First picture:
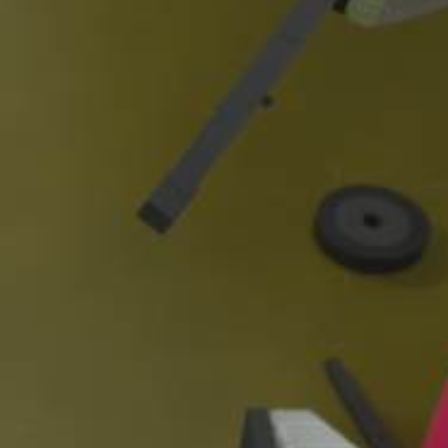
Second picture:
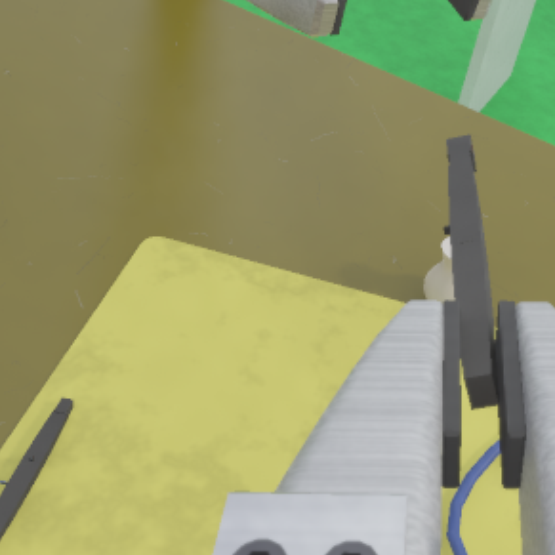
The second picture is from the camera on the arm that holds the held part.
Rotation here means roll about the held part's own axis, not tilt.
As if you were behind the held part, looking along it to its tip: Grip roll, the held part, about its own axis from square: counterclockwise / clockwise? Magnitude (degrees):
counterclockwise, 13 degrees
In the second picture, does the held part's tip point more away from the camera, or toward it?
away
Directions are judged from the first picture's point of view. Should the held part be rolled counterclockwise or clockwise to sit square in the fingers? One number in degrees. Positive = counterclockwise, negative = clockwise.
13
